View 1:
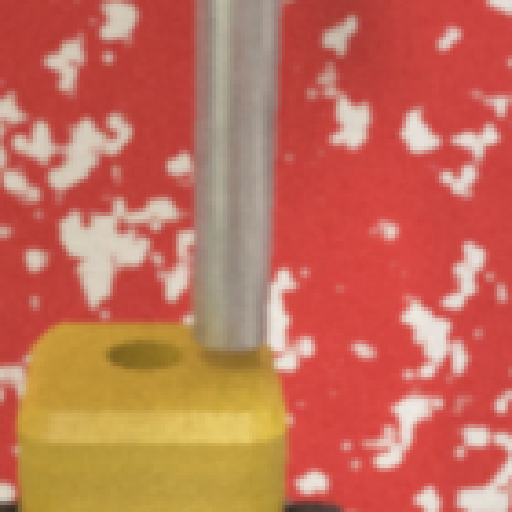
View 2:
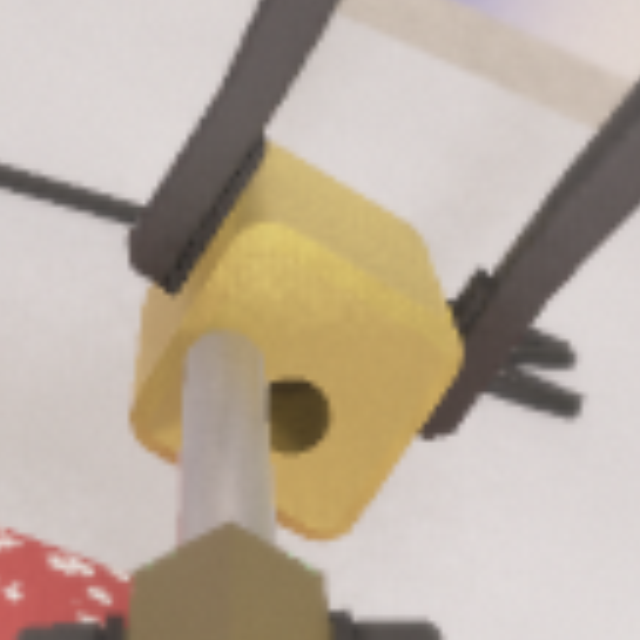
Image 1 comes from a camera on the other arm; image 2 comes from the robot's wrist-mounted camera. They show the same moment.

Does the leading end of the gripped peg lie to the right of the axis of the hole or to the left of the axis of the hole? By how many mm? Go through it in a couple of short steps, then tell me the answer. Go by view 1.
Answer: Tip at (230, 335), hole at (144, 355)
Gap along the axis ≈ 2.5 mm
Pushed straight in, it lands at (229, 361)
Its miss has a component of 84.6 px to the right
Scale that way ≈ 11.11 px/mm
Offset = 84.6 / 11.11 = 7.6 mm
Final answer: right, 7.6 mm
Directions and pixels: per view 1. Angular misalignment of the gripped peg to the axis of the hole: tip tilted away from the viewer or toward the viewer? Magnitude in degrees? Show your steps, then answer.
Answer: If it were straight, the gripped peg would be seen about 68° from end-on
It's seen about 68° from end-on
Its back end leans 68 - 68 = 0°
Final answer: 0°
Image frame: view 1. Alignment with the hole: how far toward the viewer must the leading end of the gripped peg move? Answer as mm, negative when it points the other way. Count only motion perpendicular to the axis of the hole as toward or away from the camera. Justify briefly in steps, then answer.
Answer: View 1: tip at (230, 335), hole at (144, 355)
View 2: tip at (224, 368), hole at (290, 416)
Let g be the gap along the axis, d the offset away from view 1's camera, and s the offset to the right in view 1
s ≈ 7.6 mm
In view 1 it looks 1.7 mm out along the axis: 0.92 g + 0.39 d - 0.01 s = 1.7
In view 2 it looks -5.2 mm across the axis (right is positive): -0.63 d - 0.78 s = -5.2
Solving: g = 2.4 mm, d = -1.2 mm
Final answer: -1.2
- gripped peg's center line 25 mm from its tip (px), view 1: (237, 52)
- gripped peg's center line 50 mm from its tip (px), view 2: (227, 610)
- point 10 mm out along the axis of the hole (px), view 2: (294, 456)
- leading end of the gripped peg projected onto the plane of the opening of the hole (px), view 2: (224, 359)
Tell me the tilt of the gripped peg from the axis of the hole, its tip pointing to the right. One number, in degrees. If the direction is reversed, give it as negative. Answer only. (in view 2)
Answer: 0
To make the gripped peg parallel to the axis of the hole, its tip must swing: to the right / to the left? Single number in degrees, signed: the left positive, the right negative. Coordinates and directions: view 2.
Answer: 0
